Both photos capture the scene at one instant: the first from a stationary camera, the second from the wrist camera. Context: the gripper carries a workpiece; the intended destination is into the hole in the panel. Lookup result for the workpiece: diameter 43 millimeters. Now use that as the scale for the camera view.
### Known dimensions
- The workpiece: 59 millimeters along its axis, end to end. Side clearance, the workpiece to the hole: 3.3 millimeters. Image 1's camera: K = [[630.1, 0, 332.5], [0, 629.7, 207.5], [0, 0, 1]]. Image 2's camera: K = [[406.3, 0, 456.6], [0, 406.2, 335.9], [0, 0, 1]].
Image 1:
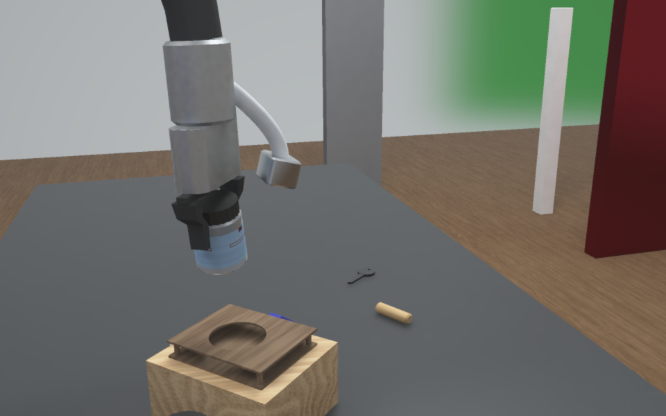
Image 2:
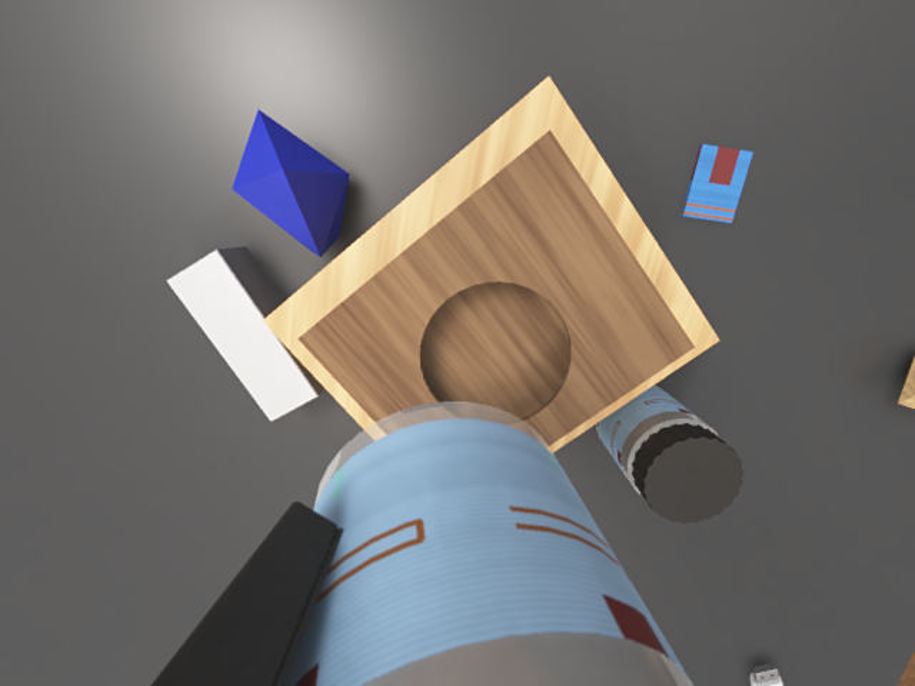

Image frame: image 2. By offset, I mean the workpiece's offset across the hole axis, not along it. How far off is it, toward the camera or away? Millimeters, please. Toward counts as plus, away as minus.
-5 mm
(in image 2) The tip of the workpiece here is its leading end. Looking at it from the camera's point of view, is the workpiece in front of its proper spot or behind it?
behind
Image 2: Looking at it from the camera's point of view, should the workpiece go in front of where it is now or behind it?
front
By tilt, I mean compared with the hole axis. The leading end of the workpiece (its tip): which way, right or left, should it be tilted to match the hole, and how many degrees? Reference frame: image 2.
Right, 8°
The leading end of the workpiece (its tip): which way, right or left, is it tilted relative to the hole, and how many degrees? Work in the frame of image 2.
Left, 8°
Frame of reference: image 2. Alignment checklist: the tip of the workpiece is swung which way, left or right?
left
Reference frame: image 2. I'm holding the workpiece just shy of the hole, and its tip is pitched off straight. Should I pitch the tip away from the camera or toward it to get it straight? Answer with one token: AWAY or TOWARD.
AWAY
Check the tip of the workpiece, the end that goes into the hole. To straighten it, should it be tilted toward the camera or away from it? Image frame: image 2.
Away from it
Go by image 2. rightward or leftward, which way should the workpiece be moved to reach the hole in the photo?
rightward
